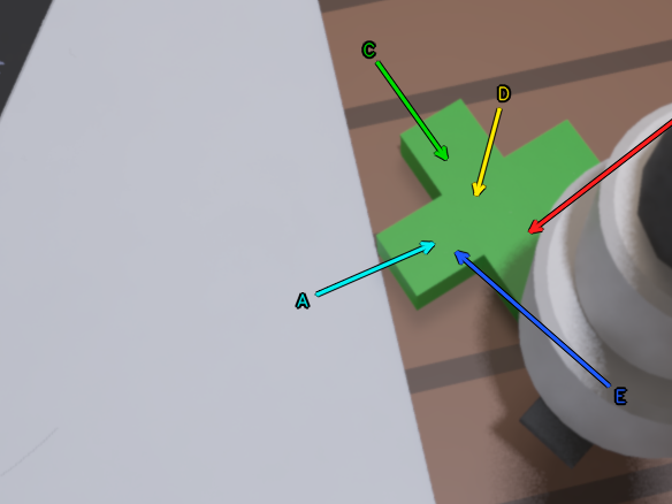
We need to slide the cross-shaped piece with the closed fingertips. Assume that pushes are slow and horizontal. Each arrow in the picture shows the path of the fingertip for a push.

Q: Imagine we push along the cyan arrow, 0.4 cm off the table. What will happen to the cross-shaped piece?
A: It slides along with almost no turn.
